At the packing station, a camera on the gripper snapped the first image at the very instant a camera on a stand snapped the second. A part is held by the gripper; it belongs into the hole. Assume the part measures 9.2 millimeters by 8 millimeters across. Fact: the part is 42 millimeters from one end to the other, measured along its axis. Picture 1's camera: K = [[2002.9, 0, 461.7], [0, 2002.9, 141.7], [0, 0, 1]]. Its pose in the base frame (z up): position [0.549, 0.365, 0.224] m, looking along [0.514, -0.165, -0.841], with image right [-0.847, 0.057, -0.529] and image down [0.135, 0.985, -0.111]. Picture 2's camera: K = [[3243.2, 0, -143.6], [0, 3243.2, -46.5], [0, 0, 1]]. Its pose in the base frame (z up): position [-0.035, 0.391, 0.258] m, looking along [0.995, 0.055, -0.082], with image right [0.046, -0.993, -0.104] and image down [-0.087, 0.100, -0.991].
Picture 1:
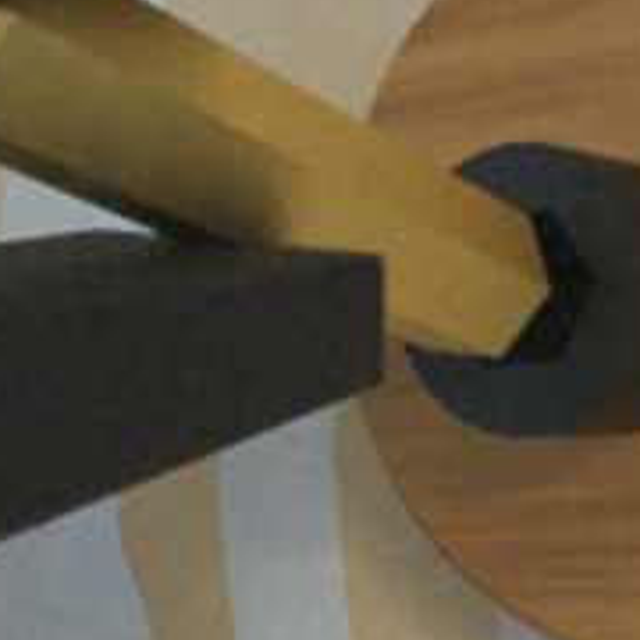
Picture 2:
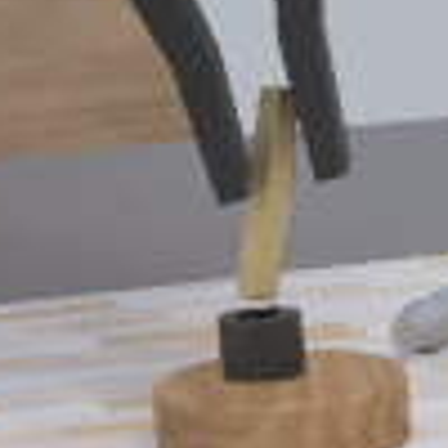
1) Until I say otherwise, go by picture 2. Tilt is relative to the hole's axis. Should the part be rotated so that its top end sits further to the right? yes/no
no
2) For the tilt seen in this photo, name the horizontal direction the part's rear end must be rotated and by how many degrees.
Left, 12°
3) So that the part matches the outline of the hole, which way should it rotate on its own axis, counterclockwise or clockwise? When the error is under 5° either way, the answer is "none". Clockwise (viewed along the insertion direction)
counterclockwise
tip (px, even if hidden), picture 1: [484, 285]
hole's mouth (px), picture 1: [519, 288]
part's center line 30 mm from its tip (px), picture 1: [130, 110]
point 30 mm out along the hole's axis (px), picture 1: [177, 255]
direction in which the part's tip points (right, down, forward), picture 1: [0.52, 0.31, 0.79]
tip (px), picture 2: [257, 296]
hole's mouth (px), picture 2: [259, 314]
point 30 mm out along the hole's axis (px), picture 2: [245, 166]
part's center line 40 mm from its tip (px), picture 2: [280, 98]
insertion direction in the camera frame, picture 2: [0.10, 0.99, 0.08]
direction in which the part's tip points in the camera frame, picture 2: [-0.10, 0.99, 0.10]
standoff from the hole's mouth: 3.7 mm
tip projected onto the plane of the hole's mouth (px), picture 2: [258, 314]
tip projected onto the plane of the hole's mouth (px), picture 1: [518, 289]
